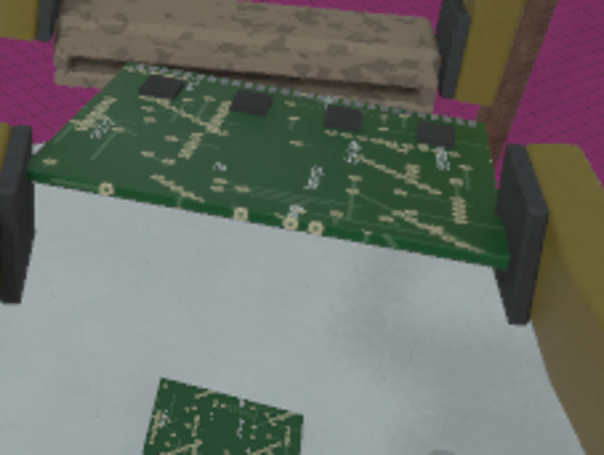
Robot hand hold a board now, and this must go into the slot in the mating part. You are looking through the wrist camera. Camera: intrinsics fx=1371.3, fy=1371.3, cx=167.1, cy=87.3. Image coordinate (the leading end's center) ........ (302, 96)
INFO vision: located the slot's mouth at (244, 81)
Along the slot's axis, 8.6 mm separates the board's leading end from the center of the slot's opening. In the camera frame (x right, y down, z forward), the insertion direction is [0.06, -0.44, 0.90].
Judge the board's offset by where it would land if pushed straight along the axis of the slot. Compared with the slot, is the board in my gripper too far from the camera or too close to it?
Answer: It's too close to the camera.

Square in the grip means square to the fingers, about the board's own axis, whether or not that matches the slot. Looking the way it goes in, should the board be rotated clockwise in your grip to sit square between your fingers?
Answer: No

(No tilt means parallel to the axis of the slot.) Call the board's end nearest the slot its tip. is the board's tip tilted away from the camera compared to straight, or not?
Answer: yes

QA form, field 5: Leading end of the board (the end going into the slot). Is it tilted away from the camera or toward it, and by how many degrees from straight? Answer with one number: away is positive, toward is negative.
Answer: 14°

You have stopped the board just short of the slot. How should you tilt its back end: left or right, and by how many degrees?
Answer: Right, 6°

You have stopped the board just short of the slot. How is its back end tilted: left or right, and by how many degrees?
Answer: Left, 6°

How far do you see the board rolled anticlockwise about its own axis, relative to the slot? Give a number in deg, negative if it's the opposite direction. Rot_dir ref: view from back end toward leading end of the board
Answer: -2

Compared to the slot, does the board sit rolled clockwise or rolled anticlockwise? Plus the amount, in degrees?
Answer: Clockwise, 2°
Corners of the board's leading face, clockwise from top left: (134, 62), (478, 121), (477, 131), (133, 71)
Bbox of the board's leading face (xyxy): [133, 62, 478, 131]
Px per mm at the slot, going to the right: 5.9
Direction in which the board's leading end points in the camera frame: [0.18, -0.22, 0.96]
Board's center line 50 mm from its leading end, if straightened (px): (313, 267)
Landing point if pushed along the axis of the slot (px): (301, 73)
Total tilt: 15°
